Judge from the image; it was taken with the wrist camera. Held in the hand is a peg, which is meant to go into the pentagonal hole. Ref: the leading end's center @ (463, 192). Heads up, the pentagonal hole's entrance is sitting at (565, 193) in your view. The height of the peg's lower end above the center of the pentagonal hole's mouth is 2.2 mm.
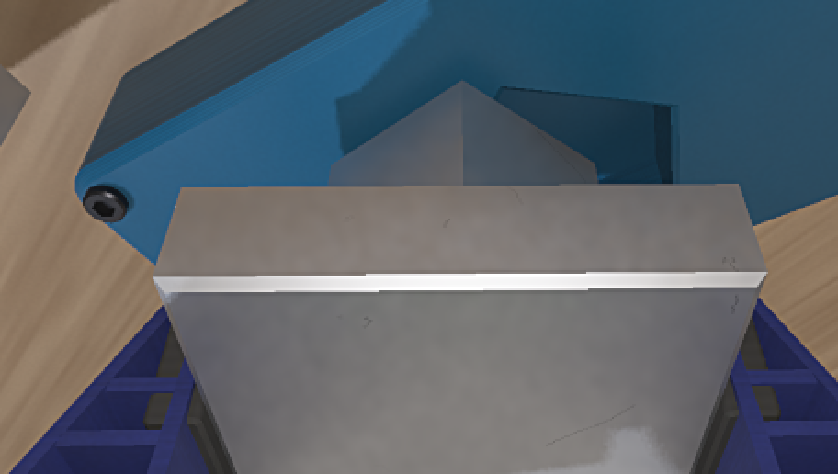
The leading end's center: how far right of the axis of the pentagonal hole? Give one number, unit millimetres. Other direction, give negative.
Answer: -15

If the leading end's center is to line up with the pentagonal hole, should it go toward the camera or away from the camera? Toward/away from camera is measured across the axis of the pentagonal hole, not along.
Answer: Away

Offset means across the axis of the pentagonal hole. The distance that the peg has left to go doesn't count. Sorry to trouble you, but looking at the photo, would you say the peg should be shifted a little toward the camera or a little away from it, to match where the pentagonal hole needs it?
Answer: away

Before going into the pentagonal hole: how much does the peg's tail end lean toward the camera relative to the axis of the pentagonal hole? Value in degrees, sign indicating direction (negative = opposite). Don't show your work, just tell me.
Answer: 0

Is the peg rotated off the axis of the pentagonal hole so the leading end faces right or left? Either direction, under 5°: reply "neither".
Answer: neither

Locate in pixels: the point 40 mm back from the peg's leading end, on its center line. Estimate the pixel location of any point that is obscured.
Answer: (465, 411)

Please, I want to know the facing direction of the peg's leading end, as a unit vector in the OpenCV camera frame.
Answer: [-0.02, -0.76, 0.65]

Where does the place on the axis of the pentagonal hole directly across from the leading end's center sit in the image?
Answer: (566, 202)

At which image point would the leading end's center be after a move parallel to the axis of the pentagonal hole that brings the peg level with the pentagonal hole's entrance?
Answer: (463, 182)
